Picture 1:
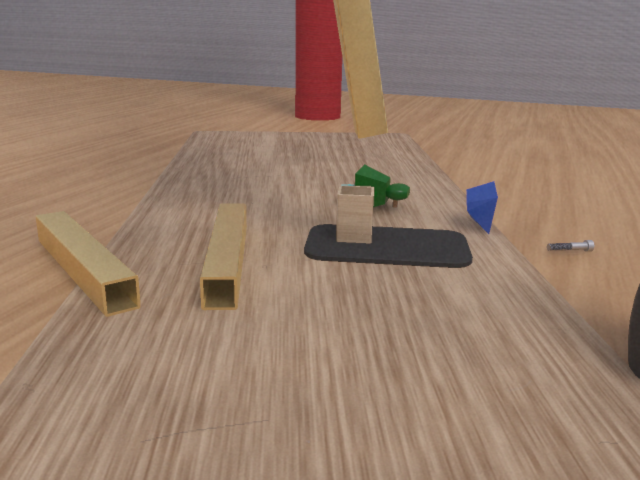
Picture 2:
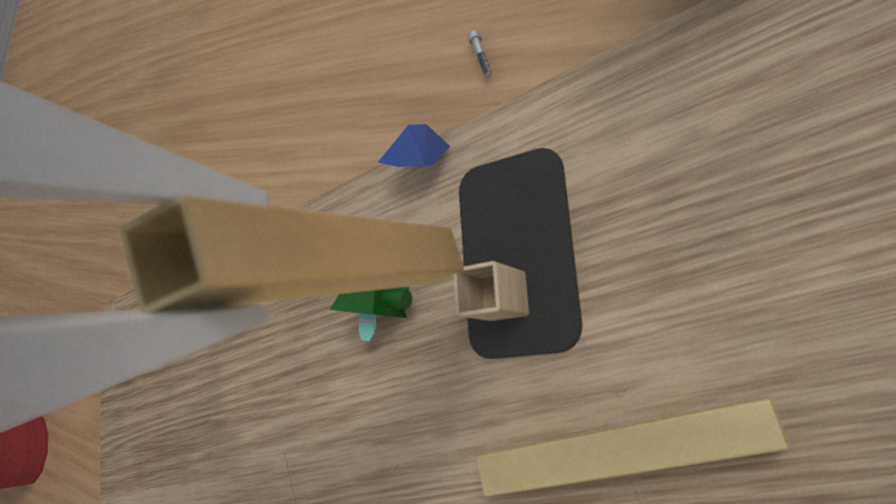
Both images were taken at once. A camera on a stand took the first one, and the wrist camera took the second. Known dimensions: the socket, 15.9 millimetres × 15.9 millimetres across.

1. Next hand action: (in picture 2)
Swing the held profile's rear end 7.1° up in the image and 11.4° away from the camera, pivoting on its leading end. Roll it 10.2° clockwise, as seen from its rear end. Shift the held profile 7.7 mm down in the image and 1.9 mm away from the camera. Then slide it straight in.
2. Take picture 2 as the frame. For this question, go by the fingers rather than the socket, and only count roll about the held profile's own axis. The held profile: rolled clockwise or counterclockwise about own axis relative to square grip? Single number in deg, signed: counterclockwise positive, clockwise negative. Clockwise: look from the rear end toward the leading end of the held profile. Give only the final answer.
19.6
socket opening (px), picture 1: [356, 190]
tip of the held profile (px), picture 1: [371, 131]
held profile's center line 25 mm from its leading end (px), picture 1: [363, 82]
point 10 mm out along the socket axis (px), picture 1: [356, 172]
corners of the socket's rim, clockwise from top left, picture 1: [341, 186], [371, 187], [371, 195], [340, 194]
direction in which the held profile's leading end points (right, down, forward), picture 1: [0.18, 0.88, 0.45]
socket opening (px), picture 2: [475, 288]
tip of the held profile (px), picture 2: [437, 256]
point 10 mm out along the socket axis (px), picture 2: [462, 285]
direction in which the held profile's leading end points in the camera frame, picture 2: [0.39, 0.00, 0.92]
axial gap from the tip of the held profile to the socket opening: 32.2 mm
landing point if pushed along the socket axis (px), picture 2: [485, 270]
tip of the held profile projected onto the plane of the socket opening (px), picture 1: [368, 193]
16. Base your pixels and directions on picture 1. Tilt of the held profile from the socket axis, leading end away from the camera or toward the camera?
away
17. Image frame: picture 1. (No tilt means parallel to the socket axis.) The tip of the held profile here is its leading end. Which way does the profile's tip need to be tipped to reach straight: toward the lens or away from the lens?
Toward the lens, by 7.8°.
